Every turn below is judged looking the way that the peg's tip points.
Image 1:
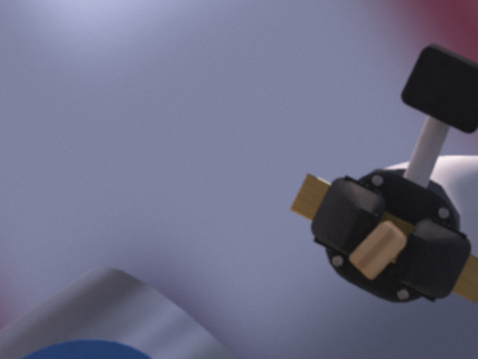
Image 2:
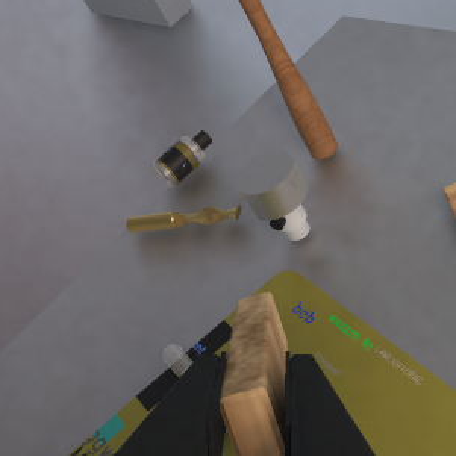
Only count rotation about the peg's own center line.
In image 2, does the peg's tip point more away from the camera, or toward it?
away

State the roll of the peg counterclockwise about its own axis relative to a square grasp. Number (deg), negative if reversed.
17
